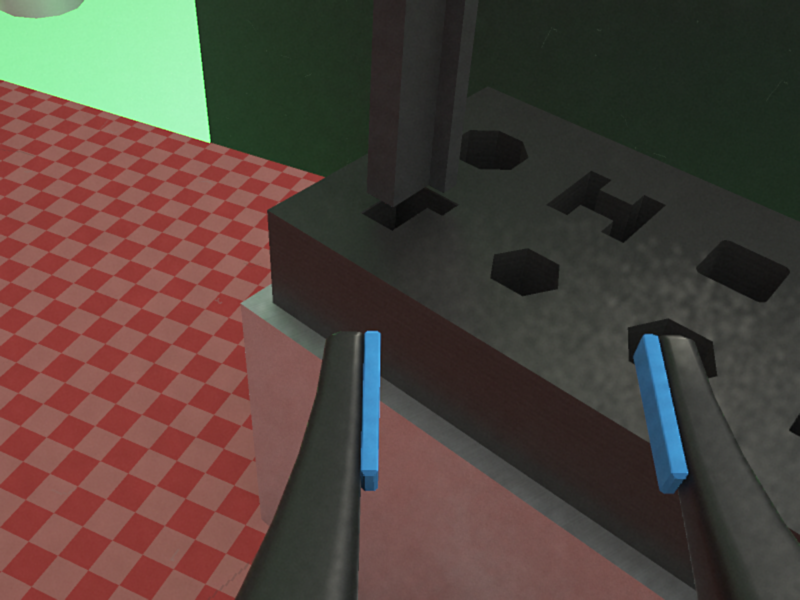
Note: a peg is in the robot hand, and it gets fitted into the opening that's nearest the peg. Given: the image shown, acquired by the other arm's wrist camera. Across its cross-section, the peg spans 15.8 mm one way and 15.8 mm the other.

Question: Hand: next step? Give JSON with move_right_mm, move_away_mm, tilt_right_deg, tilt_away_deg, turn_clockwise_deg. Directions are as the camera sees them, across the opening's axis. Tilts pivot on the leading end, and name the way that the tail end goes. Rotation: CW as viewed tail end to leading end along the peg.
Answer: {"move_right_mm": 0.0, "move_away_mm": 0.0, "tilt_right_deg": 0, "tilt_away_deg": 0, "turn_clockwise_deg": 0}
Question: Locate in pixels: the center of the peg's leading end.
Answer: [404, 187]
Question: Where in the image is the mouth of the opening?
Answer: [402, 204]
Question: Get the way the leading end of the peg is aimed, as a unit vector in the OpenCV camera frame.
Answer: [-0.06, 0.74, 0.67]
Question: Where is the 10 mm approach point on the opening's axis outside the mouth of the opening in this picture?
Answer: [405, 165]
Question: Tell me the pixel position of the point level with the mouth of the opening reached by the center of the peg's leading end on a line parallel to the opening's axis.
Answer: [402, 204]
